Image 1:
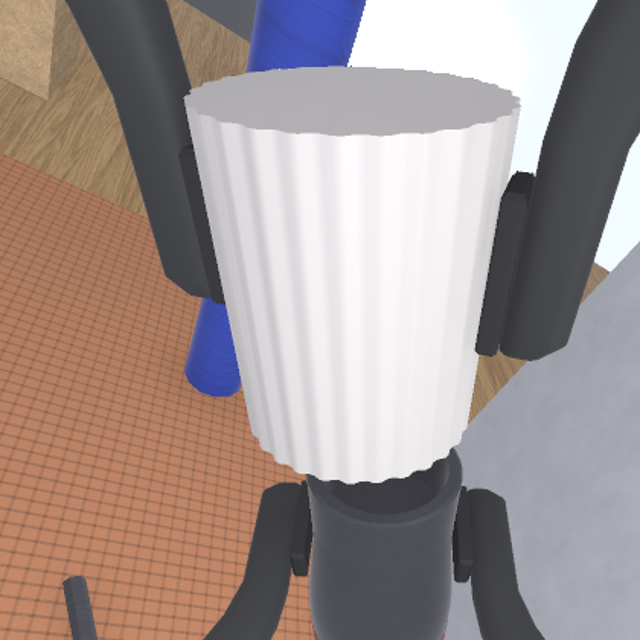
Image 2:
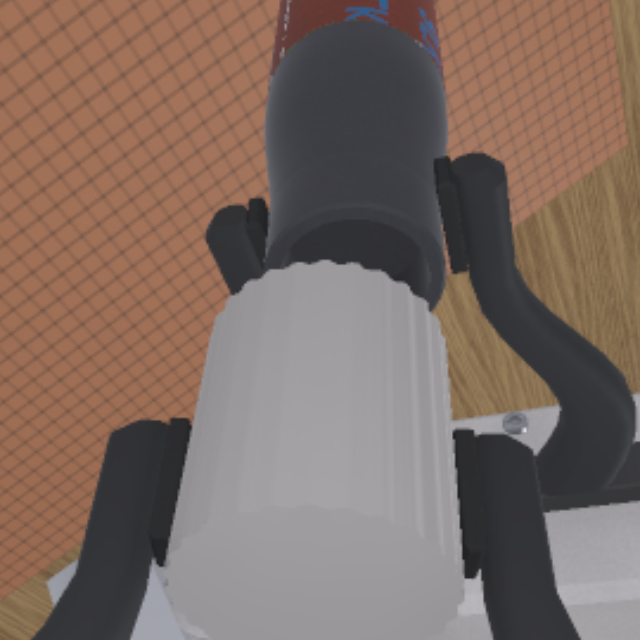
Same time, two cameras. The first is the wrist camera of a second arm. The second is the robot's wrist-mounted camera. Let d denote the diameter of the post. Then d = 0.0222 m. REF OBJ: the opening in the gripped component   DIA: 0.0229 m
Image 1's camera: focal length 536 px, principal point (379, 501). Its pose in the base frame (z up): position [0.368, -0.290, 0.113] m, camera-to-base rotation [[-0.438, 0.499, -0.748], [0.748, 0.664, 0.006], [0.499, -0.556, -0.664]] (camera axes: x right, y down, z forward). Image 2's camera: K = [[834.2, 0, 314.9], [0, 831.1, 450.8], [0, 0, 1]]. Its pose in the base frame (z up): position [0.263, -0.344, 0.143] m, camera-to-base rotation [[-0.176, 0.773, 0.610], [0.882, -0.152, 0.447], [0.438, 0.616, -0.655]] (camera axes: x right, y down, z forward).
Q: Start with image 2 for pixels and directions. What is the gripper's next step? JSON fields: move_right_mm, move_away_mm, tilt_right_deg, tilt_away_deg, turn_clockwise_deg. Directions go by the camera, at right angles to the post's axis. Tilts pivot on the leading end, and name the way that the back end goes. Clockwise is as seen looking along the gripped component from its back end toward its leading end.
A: {"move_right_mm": 3.0, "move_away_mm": -1.9, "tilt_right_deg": 1, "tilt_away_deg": 2, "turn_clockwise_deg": 0}
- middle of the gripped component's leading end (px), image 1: (359, 407)
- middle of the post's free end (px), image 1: (384, 465)
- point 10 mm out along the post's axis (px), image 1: (386, 409)
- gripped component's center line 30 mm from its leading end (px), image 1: (354, 116)
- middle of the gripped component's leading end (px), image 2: (327, 357)
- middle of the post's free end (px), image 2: (354, 282)
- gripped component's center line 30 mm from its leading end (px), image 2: (314, 580)
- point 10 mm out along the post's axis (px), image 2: (354, 339)
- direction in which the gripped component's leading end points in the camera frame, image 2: [0.05, -0.75, 0.65]
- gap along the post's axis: 11.0 mm
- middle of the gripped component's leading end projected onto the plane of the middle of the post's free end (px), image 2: (329, 294)
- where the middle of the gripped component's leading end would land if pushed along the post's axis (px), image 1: (360, 469)

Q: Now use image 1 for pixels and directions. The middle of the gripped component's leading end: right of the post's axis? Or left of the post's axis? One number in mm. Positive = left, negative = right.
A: 3.4

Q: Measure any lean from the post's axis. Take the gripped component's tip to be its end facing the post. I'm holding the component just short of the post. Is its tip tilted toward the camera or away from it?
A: Toward the camera.
